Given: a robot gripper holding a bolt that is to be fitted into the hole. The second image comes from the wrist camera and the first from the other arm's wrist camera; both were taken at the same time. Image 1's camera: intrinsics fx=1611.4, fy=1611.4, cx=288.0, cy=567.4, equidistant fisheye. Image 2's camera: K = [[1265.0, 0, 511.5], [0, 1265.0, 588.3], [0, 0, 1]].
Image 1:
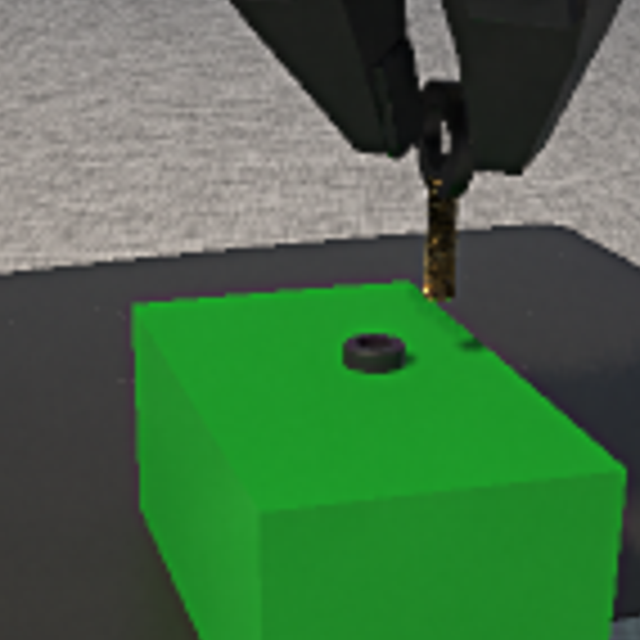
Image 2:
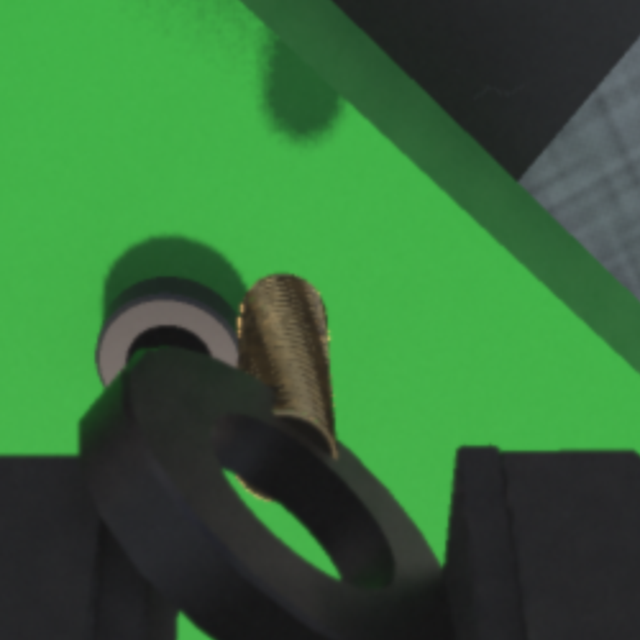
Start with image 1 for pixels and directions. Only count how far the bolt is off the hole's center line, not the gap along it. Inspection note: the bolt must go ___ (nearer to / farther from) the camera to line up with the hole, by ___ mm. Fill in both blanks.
Nearer to, 2.3 mm
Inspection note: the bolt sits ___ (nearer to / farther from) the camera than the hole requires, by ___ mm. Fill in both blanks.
Farther from, 2.3 mm
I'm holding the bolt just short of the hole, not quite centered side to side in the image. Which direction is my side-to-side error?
Rightward.
